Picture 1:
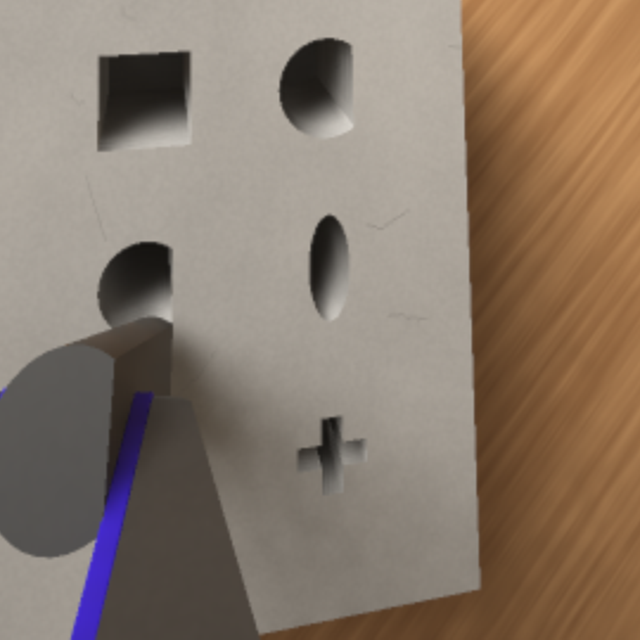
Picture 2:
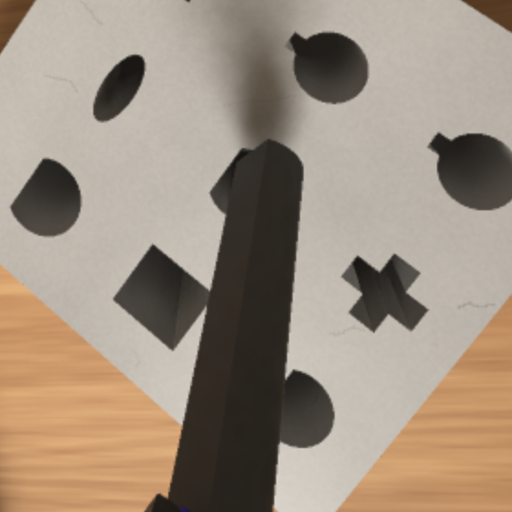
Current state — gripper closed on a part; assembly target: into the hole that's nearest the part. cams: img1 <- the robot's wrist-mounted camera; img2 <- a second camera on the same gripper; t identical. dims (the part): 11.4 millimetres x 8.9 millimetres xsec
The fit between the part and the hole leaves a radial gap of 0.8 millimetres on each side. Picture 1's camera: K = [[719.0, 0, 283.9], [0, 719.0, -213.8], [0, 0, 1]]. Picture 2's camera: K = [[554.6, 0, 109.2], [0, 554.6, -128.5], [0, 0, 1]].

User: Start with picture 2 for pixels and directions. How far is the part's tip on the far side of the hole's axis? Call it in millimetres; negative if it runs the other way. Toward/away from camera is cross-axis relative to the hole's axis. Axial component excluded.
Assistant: -6.3
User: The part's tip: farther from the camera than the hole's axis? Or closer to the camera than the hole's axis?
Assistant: Closer
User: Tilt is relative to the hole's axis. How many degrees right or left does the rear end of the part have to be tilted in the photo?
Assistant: 13° right.
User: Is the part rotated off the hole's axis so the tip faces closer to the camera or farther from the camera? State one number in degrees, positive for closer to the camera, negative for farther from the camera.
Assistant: 27
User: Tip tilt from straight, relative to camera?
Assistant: 27° toward the camera.
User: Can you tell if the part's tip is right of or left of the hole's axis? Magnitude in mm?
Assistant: Right, 4.4 mm
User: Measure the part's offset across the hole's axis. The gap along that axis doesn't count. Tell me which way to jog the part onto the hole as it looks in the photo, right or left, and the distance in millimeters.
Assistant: Left, 4.4 millimeters
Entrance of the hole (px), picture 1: x=143, y=289
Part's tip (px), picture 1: x=147, y=368
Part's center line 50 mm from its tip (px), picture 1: x=79, y=429
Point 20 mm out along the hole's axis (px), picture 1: x=141, y=390
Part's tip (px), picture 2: x=268, y=162
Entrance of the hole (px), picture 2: x=244, y=185
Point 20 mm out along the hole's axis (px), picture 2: x=248, y=259
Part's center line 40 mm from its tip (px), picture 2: x=219, y=480
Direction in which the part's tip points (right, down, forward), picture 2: [0.37, -0.44, 0.82]
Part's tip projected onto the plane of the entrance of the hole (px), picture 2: x=266, y=149
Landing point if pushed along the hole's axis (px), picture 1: x=147, y=345
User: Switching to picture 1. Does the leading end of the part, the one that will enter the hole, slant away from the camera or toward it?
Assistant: away
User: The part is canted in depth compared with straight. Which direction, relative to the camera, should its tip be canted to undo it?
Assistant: Toward the camera
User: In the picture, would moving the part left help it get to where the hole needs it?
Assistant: Yes
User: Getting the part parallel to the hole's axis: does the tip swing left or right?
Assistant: Left
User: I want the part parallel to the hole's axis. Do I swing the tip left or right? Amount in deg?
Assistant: Left, 6°
